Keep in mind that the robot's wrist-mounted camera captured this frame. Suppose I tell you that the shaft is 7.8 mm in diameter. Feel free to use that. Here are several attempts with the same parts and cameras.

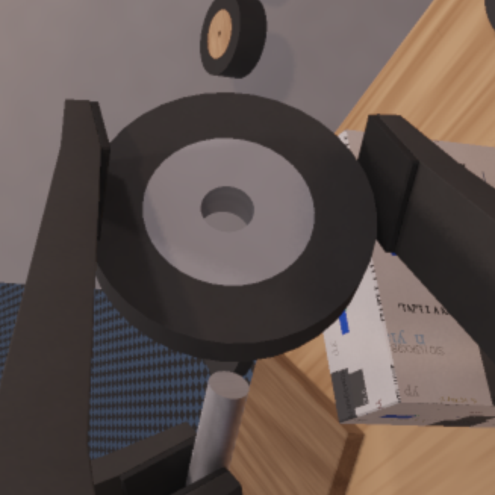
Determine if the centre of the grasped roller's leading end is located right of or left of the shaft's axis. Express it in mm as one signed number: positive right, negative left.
-6.8

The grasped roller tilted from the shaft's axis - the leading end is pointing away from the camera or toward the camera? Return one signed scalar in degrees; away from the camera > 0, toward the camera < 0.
30
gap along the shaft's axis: 34.7 mm

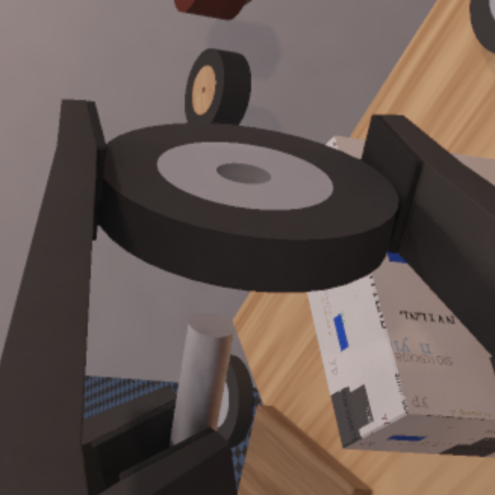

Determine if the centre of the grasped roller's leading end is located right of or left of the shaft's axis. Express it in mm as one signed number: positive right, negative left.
1.1

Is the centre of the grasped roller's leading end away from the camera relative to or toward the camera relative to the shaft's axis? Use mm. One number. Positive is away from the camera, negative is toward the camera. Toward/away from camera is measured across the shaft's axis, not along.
3.6

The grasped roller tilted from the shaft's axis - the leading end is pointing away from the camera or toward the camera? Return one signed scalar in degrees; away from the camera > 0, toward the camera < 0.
0
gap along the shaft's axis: 17.8 mm

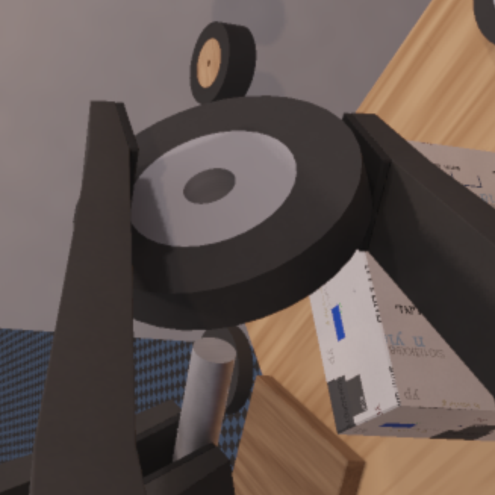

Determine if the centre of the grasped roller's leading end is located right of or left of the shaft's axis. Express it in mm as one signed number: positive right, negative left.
-2.2

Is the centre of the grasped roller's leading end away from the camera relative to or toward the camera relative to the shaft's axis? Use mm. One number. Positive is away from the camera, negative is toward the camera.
-1.5

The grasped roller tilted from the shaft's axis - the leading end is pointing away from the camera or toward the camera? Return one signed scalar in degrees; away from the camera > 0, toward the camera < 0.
17
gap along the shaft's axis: 26.2 mm

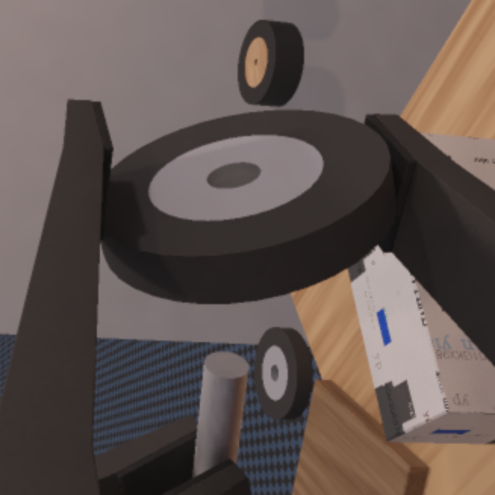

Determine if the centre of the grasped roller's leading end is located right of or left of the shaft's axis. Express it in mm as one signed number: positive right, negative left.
0.2

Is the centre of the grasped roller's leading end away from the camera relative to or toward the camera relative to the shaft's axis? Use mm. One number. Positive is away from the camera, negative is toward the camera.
1.8
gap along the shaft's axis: 27.9 mm

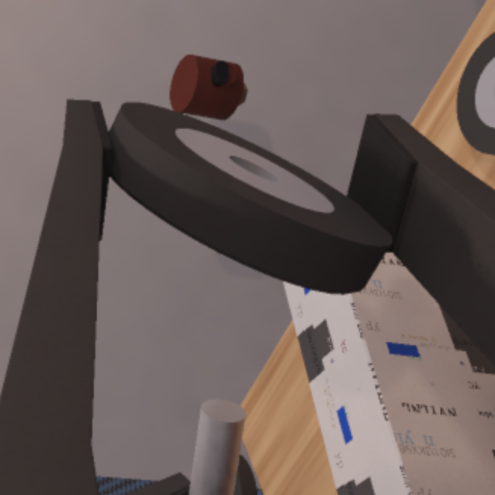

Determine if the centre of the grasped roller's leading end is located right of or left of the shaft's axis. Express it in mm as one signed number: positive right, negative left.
-3.9
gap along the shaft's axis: 36.0 mm

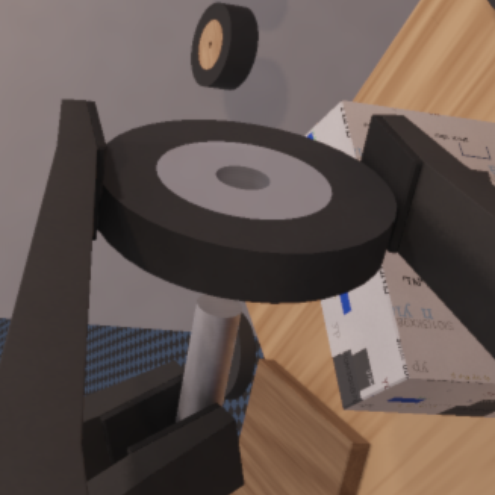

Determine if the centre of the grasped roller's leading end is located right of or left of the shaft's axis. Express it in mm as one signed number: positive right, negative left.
-0.1

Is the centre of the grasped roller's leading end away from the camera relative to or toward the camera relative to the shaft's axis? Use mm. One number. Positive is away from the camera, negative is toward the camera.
0.3

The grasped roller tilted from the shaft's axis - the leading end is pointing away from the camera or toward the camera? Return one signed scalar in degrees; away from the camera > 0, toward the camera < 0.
0
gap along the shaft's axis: 15.6 mm

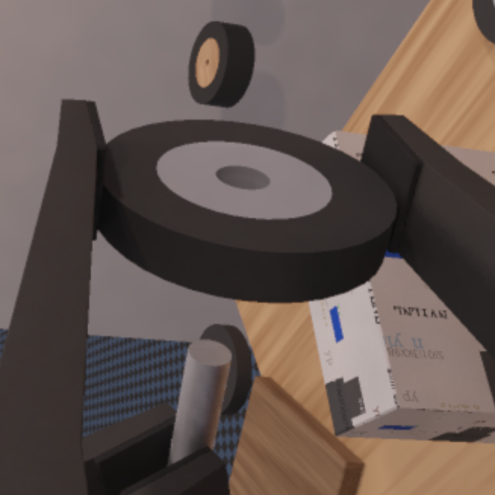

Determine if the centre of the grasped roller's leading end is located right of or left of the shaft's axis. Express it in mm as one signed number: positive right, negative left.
0.0

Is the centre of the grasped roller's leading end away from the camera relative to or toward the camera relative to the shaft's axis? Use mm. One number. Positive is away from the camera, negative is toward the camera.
0.0

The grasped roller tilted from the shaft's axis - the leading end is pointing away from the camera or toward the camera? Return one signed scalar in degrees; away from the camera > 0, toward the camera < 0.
0
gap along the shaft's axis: 26.0 mm

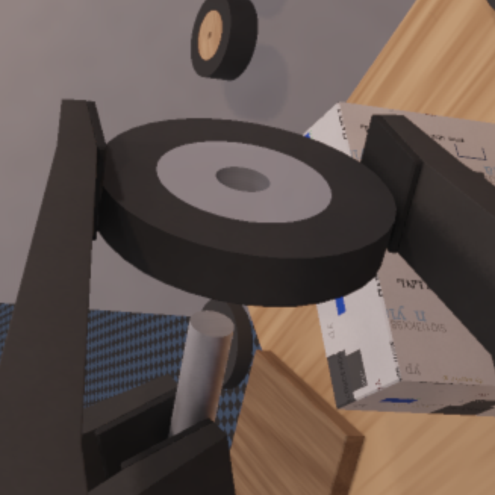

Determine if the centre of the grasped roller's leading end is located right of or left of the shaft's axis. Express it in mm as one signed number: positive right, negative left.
0.3

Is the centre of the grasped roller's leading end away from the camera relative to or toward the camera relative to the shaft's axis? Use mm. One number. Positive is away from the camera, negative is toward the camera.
0.3

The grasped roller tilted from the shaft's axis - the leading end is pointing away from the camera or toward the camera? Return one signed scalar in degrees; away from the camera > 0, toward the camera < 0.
0
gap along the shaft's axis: 19.8 mm
